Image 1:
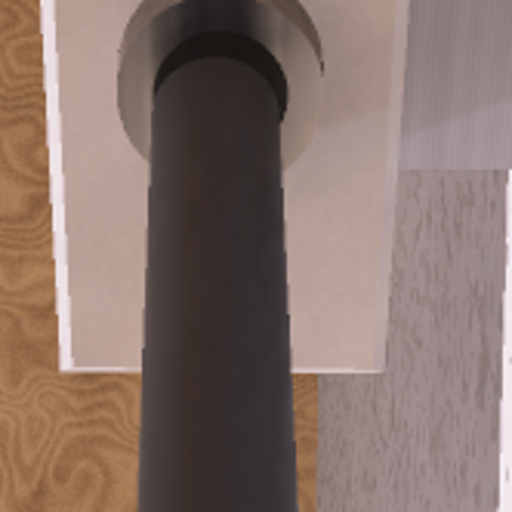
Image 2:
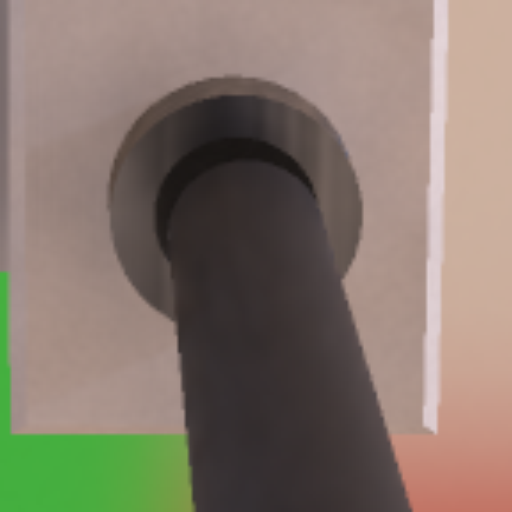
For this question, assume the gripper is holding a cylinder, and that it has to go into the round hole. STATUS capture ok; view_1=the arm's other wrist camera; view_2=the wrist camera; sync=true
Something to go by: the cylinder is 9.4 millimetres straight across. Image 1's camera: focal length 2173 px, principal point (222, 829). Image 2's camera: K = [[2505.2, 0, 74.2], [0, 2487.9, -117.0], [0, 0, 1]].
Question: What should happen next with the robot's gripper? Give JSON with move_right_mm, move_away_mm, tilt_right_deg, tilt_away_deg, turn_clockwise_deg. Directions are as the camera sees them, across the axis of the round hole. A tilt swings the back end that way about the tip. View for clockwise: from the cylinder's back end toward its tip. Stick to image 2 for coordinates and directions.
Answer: {"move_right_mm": -0.3, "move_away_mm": -0.2, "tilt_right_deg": 0, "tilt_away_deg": 0, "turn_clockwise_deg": 0}
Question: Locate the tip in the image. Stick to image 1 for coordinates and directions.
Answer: (215, 118)
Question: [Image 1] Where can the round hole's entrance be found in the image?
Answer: (220, 96)
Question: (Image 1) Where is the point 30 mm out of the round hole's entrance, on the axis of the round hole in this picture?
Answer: (218, 313)
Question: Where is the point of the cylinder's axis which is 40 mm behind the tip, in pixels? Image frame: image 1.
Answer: (217, 435)
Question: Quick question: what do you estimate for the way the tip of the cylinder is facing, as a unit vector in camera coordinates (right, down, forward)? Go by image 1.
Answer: [0.00, -0.71, 0.70]
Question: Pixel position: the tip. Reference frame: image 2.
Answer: (246, 235)
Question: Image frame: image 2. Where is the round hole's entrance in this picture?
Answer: (236, 216)
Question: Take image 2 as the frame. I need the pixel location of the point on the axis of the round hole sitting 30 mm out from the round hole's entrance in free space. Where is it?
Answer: (275, 395)
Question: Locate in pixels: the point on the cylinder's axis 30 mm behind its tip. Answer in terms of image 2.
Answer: (283, 422)
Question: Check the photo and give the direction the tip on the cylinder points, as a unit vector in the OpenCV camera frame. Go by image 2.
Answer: [0.01, -0.16, 0.99]
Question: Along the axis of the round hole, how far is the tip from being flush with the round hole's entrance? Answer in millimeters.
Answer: 3.6 mm
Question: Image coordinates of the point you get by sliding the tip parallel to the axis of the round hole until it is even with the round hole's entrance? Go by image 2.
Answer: (242, 218)
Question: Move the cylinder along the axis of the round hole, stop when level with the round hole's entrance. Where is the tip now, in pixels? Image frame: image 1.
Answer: (215, 95)
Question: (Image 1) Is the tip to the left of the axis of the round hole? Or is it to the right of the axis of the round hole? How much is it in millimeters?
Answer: Left, 0.4 mm
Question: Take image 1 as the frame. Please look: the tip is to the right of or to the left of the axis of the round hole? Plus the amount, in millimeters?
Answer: Left, 0.4 mm
